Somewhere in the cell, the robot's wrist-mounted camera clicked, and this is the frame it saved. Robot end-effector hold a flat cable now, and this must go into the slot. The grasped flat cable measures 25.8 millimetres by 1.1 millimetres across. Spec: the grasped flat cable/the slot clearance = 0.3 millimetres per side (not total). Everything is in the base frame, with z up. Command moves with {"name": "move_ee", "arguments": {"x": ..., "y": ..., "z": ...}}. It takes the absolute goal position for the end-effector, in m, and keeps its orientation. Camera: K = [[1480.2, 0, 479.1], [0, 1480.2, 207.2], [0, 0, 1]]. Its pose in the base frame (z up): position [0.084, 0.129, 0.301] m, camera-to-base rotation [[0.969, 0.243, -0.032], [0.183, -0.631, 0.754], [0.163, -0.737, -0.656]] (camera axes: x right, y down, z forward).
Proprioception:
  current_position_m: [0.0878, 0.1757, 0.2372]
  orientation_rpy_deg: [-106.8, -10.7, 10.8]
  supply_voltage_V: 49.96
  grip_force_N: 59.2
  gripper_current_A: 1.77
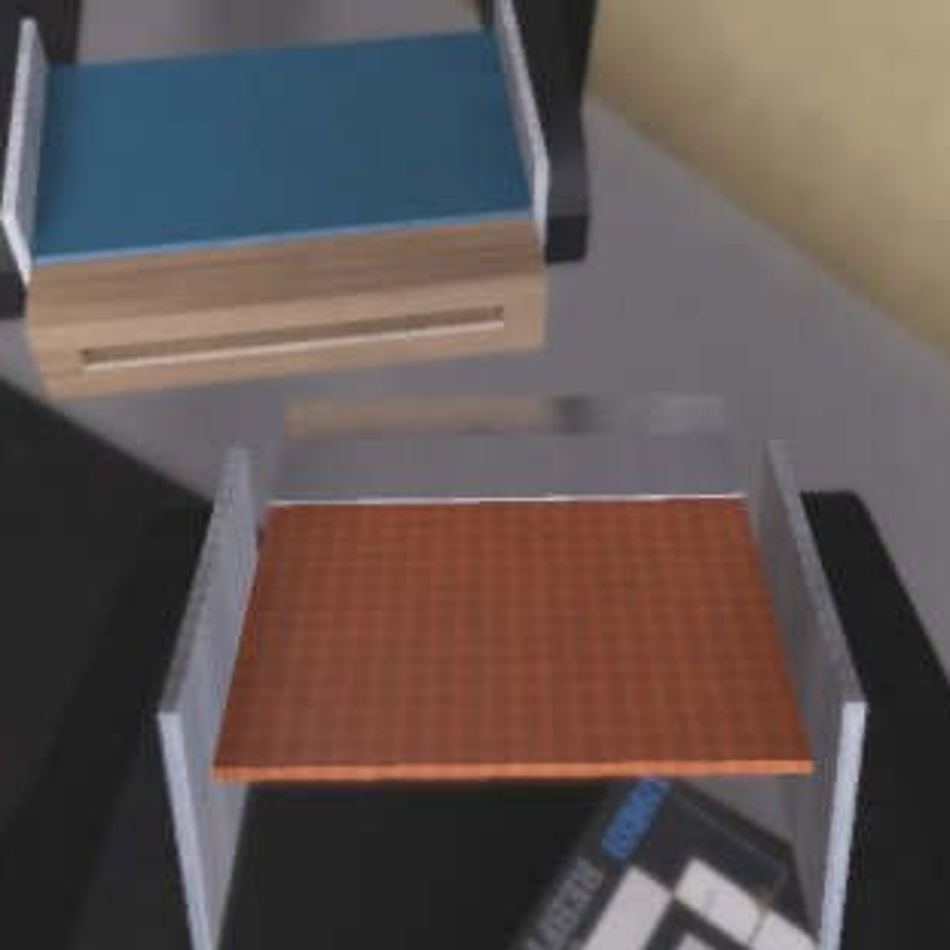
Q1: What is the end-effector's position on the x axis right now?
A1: 0.0878
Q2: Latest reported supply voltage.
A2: 49.96 V
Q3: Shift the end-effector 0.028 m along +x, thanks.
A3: {"name": "move_ee", "arguments": {"x": 0.1158, "y": 0.1757, "z": 0.2372}}
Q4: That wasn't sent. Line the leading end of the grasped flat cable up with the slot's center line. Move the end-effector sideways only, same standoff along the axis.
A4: {"name": "move_ee", "arguments": {"x": 0.0764, "y": 0.1719, "z": 0.2345}}
